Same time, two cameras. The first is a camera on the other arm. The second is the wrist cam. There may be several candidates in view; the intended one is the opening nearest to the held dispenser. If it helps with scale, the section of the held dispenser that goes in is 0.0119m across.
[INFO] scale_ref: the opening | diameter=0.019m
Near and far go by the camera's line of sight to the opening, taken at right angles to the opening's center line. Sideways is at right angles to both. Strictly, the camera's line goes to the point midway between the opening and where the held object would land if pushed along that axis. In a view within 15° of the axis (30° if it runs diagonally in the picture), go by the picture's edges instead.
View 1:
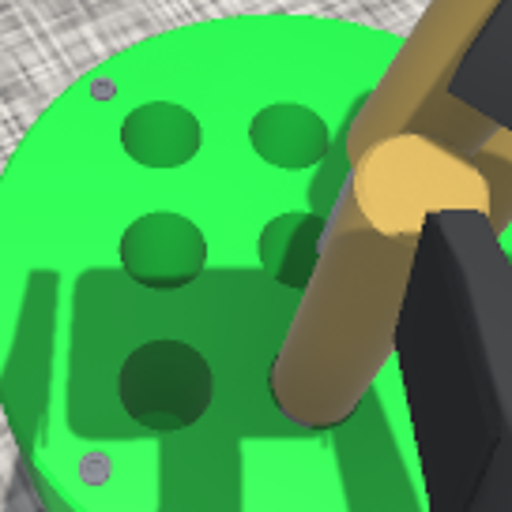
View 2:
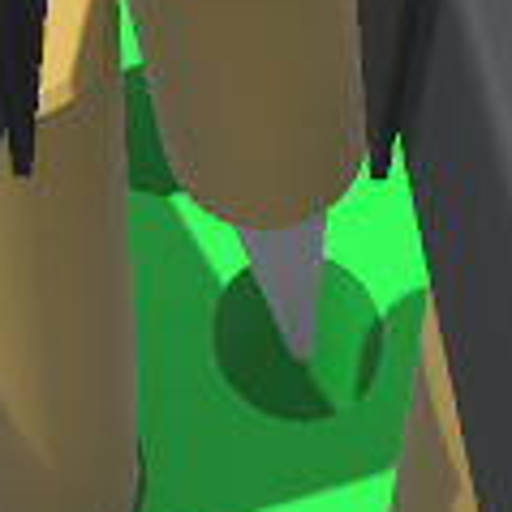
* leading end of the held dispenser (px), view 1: (321, 248)
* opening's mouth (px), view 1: (301, 249)
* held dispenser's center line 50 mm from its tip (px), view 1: (396, 154)
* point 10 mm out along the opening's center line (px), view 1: (309, 228)
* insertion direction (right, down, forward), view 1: [-0.04, 0.51, 0.86]
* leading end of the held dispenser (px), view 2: (301, 348)
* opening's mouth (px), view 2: (297, 332)
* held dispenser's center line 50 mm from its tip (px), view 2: (267, 137)
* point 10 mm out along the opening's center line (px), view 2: (301, 286)
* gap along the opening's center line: 4 mm
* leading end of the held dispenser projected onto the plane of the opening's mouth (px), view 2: (299, 368)
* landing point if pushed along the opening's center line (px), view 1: (317, 257)
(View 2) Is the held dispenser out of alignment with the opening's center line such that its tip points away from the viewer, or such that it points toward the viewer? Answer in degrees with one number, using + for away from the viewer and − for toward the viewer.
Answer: 8
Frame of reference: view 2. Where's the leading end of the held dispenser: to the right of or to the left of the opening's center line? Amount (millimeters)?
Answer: right, 1 mm
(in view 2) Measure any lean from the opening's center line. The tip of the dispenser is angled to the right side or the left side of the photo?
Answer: It is angled to the right side.
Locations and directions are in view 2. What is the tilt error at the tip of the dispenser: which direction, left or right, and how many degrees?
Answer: Right, 5°
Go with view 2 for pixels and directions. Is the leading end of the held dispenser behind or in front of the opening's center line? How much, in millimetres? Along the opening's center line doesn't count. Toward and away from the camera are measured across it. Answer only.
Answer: in front, 4 mm
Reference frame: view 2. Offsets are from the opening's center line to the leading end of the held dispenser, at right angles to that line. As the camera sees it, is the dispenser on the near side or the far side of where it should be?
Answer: the near side
